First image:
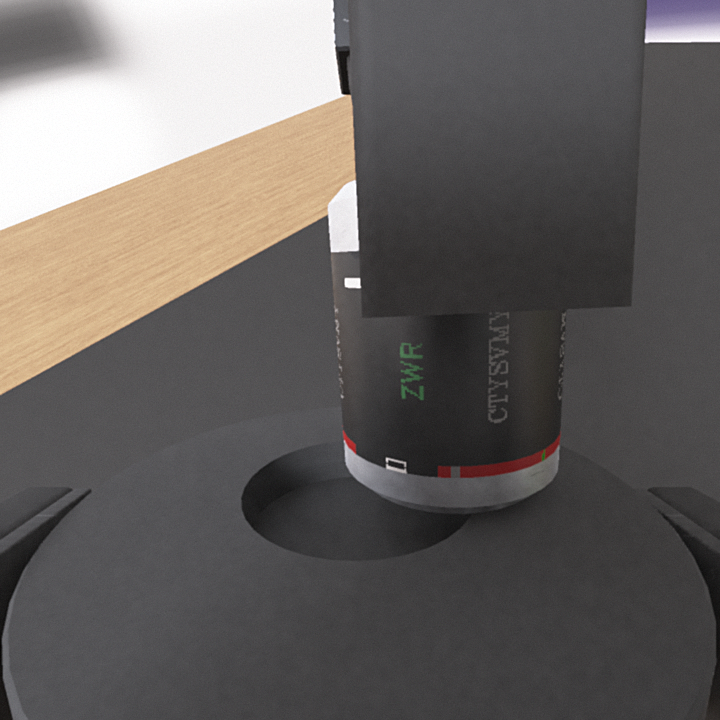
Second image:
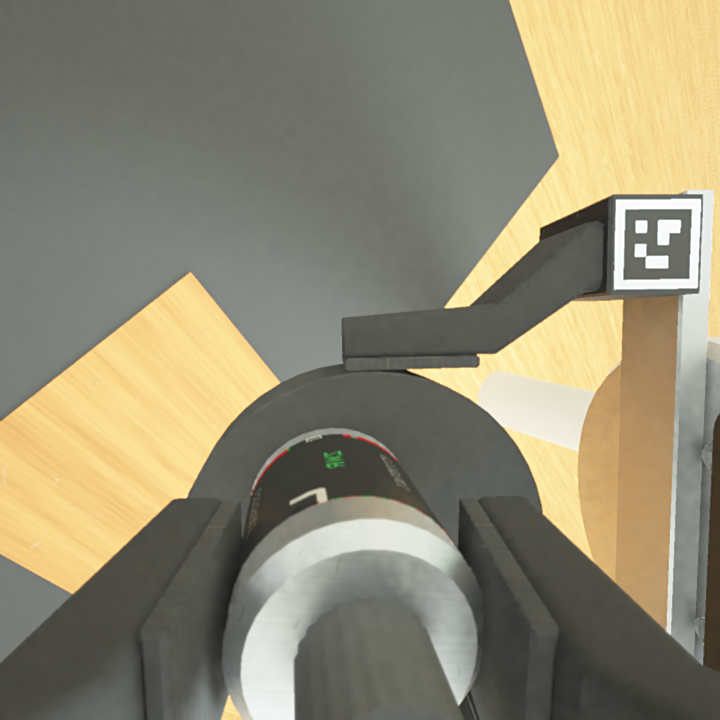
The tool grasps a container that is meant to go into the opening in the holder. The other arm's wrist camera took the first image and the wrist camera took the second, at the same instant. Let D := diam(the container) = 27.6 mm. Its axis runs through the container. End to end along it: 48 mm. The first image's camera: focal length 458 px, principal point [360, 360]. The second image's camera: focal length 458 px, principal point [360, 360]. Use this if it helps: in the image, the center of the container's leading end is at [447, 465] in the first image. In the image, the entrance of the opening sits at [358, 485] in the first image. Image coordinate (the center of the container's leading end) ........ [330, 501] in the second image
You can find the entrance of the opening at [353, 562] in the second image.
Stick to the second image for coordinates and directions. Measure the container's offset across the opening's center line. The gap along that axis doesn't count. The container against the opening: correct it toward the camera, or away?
away
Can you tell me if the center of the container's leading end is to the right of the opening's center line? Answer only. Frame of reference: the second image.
No
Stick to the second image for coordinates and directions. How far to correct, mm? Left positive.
-1.3 mm
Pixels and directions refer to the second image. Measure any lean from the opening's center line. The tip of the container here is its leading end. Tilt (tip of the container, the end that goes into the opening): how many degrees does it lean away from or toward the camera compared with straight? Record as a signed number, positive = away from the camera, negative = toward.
-2°
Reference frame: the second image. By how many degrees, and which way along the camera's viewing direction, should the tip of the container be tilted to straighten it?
2° away from the camera
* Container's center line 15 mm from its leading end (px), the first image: [446, 357]
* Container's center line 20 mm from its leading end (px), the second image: [344, 566]
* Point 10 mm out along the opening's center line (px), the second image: [361, 595]
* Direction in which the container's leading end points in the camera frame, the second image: [-0.15, -0.13, 0.98]
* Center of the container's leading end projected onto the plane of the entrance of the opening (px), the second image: [330, 499]
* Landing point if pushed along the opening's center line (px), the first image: [447, 470]
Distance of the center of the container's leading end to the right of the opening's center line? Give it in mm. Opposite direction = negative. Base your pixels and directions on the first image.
+11.7
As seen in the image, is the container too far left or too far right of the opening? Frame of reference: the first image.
Too far right
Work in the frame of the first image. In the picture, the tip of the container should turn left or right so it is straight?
left
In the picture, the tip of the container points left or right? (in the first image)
right
